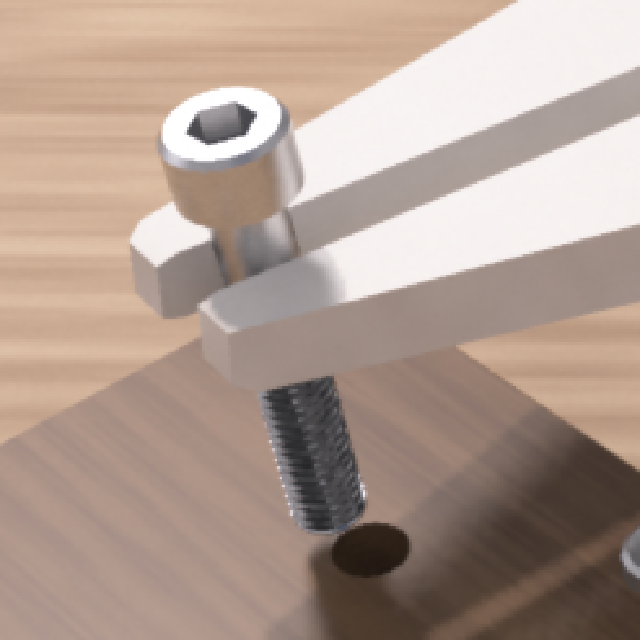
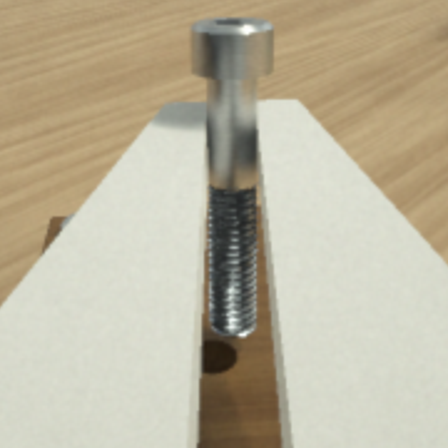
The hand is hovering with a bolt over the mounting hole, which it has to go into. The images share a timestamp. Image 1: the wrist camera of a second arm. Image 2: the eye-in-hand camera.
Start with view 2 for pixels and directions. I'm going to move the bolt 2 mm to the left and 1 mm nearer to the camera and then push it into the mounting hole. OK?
Not yet. Tilt the bolt's upper end 6° nearer to the camera, pivoting on its tip. Then make that move, and slide it straight in.
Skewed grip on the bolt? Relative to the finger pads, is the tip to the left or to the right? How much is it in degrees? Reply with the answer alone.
1° left
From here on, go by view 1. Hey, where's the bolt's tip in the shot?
[330, 510]
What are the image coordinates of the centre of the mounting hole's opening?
[371, 549]
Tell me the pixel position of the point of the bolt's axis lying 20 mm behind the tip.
[264, 276]
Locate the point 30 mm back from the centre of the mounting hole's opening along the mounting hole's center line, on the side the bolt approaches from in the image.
[321, 172]
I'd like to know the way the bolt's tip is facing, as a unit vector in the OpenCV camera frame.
[0.10, 0.76, 0.65]
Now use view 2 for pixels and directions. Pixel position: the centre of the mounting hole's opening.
[212, 356]
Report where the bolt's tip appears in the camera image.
[233, 325]
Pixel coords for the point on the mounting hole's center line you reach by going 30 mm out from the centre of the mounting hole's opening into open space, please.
[203, 79]
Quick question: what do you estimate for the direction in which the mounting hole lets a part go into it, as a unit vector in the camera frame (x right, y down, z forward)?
[0.04, 0.94, 0.34]
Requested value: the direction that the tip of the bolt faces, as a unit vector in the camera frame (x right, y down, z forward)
[0.02, 0.97, 0.24]
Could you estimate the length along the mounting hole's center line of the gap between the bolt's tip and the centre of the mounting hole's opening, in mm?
3
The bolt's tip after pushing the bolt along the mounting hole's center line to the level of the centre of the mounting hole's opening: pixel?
[233, 347]
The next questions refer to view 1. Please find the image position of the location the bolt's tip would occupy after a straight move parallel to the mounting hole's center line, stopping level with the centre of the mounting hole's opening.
[335, 541]
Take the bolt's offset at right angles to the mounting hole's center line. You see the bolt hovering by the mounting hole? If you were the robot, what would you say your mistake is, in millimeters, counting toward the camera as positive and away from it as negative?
-1 mm
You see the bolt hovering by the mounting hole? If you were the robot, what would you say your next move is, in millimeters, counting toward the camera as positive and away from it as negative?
+1 mm
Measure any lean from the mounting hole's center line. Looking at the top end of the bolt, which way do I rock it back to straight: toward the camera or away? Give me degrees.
Away from the camera, 2°
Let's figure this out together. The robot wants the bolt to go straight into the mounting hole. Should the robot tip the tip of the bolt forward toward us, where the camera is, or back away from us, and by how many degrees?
Forward toward us, 2 degrees.
